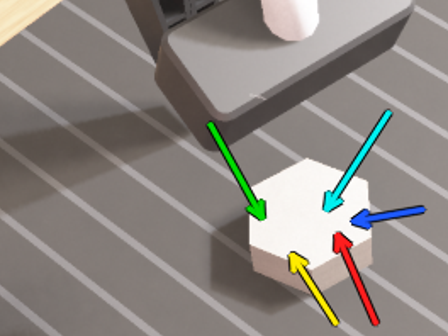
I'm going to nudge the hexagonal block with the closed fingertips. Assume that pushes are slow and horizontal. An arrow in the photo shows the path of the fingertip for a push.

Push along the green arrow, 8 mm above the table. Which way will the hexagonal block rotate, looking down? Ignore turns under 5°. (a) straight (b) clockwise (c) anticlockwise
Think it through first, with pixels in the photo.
The push goes from (210, 124) to (261, 217).
In the photo, it goes mostly down.
The center of mass is at (310, 226).
The push's line passes left of the center of mass.
Pushing down, left of the center of mass, turns it counterclockwise.
Answer: c
